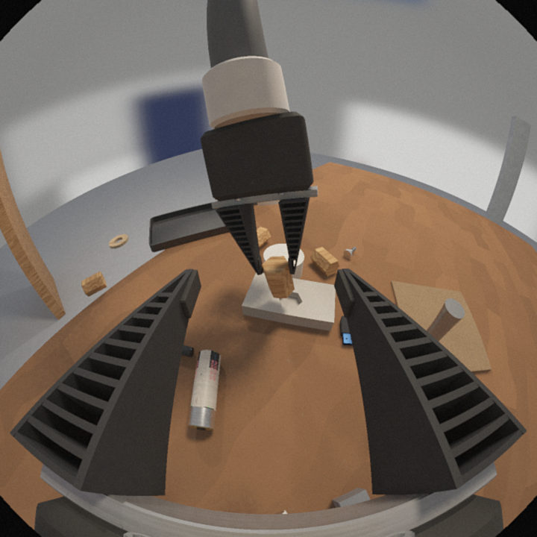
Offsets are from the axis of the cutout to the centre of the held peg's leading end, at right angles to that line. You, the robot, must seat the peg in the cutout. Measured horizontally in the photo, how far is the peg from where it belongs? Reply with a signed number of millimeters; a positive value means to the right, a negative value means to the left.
-9.7 mm

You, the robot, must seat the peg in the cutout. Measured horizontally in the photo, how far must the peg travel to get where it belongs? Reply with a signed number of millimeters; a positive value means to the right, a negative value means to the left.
+9.7 mm

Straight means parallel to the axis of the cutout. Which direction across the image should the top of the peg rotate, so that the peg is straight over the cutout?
Right

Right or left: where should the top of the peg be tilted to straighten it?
right

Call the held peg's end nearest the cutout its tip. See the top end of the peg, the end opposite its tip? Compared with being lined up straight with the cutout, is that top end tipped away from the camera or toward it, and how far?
Toward the camera, 5.1 degrees.

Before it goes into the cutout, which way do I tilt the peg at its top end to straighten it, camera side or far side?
Far side

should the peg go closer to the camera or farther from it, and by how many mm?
farther from the camera, 5.7 mm

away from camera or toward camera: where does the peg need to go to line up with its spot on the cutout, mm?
away from camera, 5.7 mm

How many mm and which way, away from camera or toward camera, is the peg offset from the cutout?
5.7 mm toward the camera.
